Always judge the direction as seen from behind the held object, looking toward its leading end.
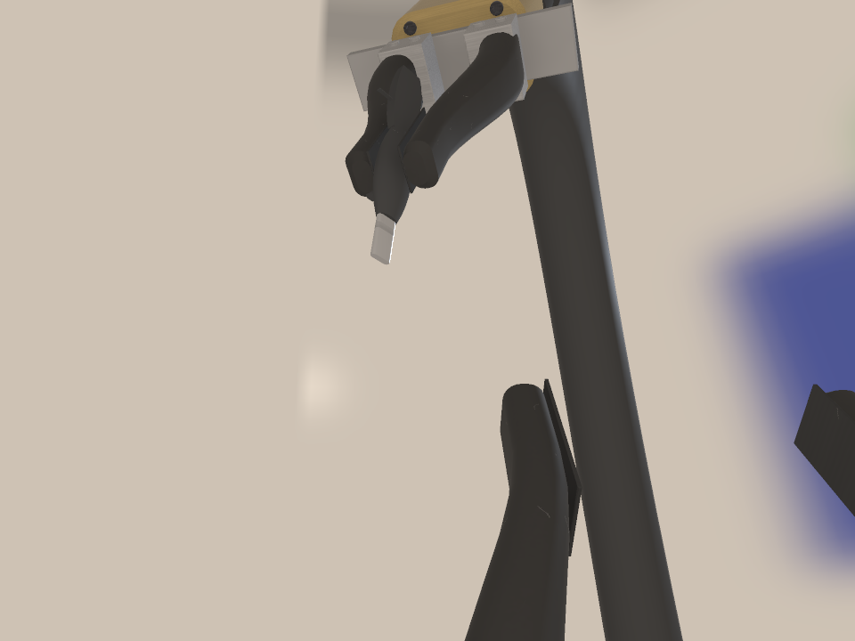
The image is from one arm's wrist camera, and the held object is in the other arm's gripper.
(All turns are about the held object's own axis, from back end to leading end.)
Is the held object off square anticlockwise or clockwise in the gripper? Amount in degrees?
26° clockwise
